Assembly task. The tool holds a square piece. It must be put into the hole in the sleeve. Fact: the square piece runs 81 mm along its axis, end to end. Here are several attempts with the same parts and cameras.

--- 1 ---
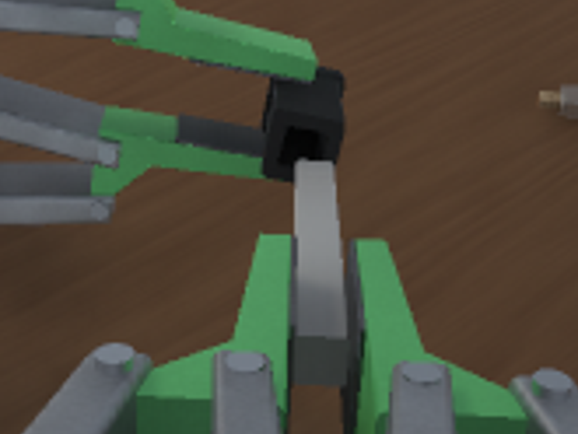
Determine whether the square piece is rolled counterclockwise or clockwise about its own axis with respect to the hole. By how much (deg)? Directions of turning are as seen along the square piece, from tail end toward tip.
counterclockwise, 9°
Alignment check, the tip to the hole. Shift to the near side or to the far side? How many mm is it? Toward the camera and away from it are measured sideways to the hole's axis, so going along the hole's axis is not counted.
near side, 6 mm
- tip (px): (314, 178)
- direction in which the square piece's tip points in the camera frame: [0.03, -0.40, 0.92]

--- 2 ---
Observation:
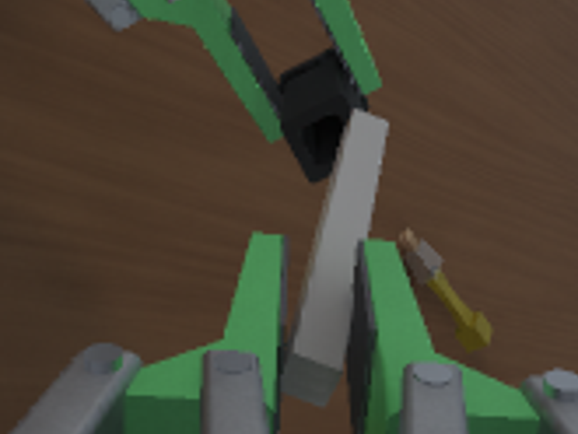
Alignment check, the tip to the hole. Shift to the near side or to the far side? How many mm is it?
far side, 3 mm
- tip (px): (364, 130)
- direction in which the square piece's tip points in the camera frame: [0.19, -0.56, 0.81]

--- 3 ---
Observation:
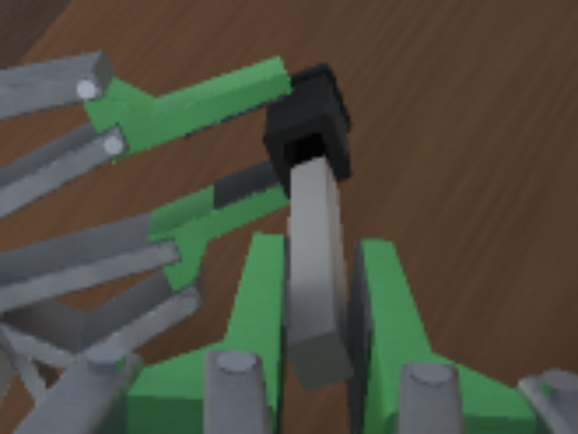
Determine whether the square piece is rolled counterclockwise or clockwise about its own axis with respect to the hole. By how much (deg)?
counterclockwise, 1°
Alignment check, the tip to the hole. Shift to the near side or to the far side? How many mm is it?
near side, 3 mm
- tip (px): (314, 178)
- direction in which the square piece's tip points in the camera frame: [0.03, -0.40, 0.92]

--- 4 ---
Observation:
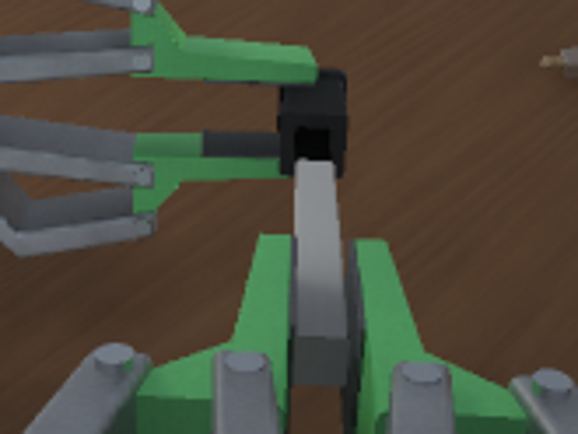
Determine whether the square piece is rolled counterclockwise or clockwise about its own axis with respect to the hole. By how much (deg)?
0°
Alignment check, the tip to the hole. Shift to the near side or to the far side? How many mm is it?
0 mm
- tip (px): (314, 178)
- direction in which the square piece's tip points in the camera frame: [0.03, -0.40, 0.92]

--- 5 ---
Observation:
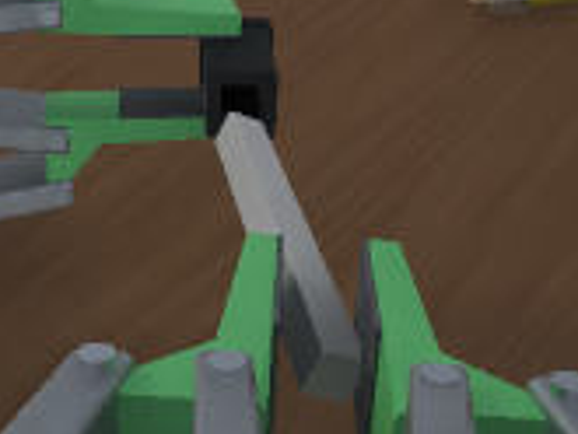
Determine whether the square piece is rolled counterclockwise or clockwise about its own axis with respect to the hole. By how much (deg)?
clockwise, 23°
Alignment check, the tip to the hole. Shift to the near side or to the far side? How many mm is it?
near side, 1 mm
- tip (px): (238, 132)
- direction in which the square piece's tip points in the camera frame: [-0.21, -0.55, 0.81]

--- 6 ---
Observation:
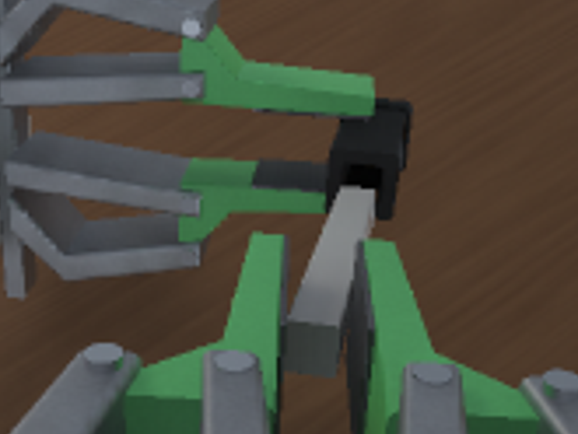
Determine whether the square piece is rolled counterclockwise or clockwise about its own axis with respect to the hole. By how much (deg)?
0°
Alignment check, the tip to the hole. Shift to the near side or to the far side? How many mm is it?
near side, 2 mm
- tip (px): (356, 205)
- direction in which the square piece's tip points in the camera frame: [0.17, -0.30, 0.94]
